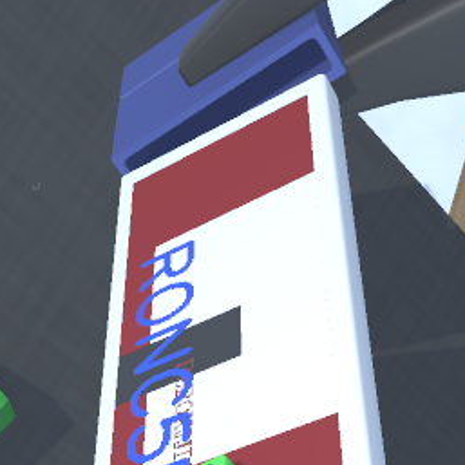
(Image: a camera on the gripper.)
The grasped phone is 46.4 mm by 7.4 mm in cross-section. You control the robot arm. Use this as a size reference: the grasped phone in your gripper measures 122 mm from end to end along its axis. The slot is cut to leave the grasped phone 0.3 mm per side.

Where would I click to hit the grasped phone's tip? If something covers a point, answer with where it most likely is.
[225, 140]

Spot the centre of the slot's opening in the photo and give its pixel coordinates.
[224, 117]

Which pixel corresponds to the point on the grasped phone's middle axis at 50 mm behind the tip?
[227, 307]

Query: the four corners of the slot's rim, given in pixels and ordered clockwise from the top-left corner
[122, 162], [314, 36], [334, 70], [143, 190]

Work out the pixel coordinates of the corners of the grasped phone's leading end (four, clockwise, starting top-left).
[122, 177], [322, 73], [336, 100], [139, 199]

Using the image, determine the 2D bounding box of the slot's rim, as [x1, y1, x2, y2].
[122, 36, 334, 190]

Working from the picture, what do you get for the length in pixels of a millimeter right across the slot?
4.8

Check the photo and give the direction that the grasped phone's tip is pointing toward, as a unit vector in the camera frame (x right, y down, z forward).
[0.05, -0.77, 0.64]

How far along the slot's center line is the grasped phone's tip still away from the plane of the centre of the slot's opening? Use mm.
11.2 mm

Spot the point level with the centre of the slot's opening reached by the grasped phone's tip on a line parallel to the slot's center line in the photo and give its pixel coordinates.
[224, 117]

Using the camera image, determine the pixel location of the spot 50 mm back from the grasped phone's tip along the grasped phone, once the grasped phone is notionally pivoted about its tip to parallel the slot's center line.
[231, 267]

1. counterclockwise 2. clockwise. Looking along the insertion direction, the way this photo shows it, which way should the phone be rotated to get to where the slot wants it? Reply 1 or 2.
1

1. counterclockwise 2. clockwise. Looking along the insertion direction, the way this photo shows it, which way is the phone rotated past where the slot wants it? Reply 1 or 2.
2

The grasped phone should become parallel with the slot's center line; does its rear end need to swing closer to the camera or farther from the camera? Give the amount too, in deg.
closer, 9.3°

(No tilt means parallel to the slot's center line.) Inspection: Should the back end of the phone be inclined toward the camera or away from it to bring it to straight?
The back end should be inclined 9.3° toward the camera.

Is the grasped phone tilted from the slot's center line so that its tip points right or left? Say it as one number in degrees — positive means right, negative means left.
1.1
